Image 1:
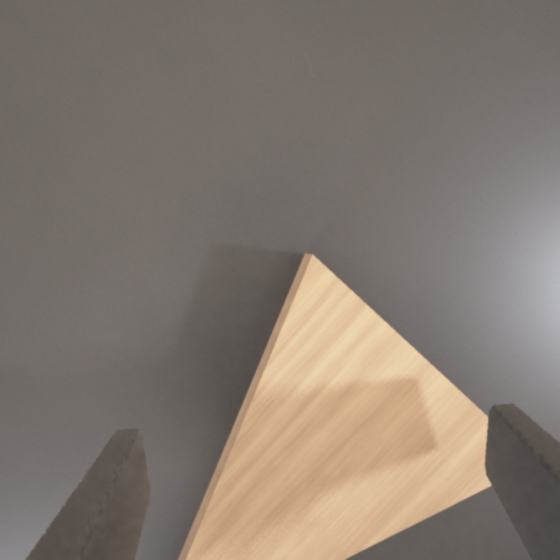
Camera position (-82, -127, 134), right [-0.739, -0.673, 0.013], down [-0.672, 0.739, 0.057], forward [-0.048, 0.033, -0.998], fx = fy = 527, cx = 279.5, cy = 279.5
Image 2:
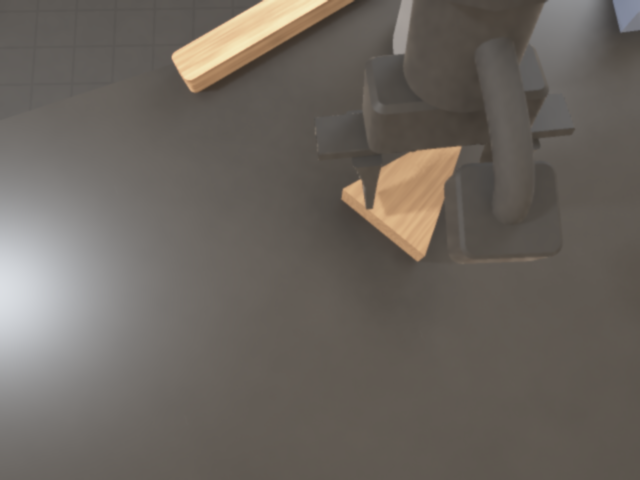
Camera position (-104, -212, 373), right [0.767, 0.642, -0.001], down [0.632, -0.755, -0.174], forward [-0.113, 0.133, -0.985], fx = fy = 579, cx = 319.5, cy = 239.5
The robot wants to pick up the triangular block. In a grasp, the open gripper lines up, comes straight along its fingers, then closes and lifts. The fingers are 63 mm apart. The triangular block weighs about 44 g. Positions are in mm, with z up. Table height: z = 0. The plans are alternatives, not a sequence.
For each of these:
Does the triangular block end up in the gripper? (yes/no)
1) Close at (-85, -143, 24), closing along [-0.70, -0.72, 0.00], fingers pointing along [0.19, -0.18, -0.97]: no
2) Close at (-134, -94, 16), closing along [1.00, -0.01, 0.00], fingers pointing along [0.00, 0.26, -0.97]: no
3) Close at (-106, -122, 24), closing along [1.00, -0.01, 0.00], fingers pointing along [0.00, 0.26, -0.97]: no
